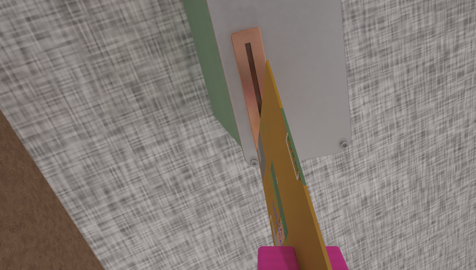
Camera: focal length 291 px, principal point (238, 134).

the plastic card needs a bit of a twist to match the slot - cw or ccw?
ccw

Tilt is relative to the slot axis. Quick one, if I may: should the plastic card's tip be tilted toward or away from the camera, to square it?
Away

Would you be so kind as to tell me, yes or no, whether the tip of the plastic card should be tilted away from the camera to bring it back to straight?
Yes
